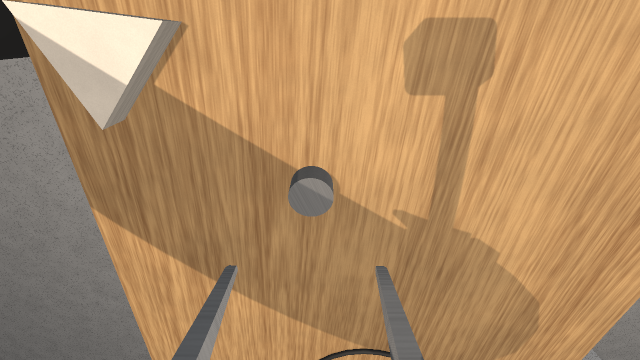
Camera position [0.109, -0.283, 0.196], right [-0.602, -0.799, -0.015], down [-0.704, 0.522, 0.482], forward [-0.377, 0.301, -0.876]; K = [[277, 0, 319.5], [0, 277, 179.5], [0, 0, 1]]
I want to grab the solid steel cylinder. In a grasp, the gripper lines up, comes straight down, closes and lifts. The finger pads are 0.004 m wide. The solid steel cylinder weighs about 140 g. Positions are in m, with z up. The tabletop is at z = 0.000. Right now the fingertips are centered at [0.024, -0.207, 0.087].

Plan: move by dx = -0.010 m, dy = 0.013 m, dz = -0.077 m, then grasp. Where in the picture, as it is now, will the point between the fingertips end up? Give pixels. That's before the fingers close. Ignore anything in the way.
[306, 210]

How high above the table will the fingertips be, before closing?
0.010 m

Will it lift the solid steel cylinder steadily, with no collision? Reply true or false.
false

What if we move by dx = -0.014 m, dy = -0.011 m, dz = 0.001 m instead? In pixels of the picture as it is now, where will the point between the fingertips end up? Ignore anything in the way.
[337, 275]

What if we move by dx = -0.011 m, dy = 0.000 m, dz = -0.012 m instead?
[318, 262]
